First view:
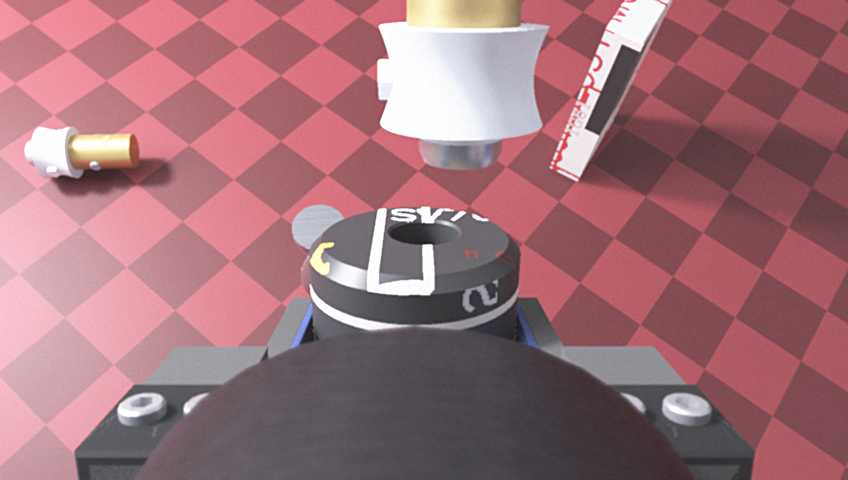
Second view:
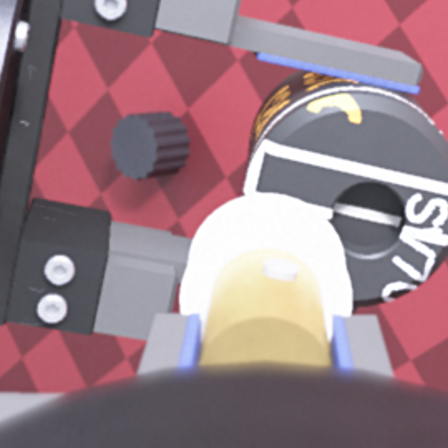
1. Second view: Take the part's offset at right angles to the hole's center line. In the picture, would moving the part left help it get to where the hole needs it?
No
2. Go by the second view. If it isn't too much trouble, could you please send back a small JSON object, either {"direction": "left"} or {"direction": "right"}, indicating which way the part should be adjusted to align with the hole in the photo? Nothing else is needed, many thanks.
{"direction": "right"}
